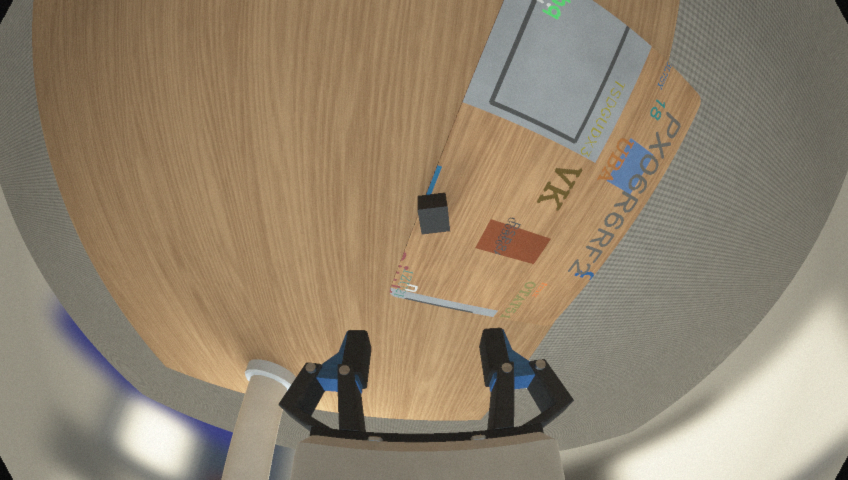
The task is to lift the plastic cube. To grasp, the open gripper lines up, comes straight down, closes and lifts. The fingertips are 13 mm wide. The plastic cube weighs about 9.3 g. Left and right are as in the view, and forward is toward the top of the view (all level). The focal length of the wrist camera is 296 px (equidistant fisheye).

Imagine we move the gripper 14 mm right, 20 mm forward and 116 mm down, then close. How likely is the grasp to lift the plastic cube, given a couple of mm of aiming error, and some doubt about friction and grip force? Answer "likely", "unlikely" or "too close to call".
unlikely
